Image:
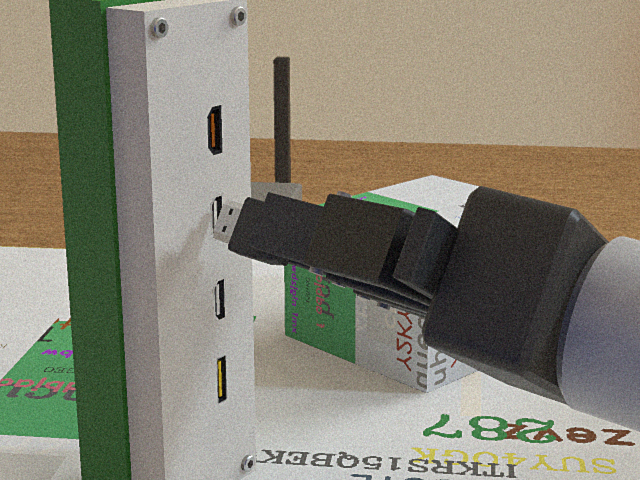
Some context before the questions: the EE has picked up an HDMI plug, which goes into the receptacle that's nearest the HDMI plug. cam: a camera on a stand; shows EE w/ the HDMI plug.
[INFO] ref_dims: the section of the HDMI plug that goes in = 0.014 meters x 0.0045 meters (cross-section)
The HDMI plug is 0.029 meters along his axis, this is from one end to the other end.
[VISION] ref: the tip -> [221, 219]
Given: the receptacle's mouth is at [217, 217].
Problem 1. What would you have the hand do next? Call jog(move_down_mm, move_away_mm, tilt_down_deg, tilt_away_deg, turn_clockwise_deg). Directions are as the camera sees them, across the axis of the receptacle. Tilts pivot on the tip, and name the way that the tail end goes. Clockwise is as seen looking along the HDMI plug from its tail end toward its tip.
jog(-0.3, 3.9, -3, -4, -31)

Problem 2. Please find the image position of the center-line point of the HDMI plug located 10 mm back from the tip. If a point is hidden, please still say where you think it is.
[244, 226]

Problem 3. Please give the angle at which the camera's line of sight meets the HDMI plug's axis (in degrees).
54

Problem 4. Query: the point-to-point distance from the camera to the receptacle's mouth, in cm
41.5 cm

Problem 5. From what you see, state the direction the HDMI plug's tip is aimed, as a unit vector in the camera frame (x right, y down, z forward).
[-0.82, -0.24, 0.52]

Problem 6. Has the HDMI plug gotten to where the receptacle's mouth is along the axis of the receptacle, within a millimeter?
No

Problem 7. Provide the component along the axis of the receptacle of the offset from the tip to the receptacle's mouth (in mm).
5

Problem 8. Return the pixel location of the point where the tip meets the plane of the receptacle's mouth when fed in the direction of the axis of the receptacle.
[209, 216]
